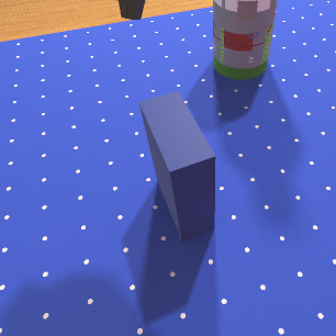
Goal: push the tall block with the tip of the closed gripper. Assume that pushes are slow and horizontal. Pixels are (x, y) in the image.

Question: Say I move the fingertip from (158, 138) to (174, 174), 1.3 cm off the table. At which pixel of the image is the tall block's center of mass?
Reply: (180, 171)

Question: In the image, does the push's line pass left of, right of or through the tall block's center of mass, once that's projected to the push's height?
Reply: Through it

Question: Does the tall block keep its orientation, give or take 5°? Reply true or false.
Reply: true
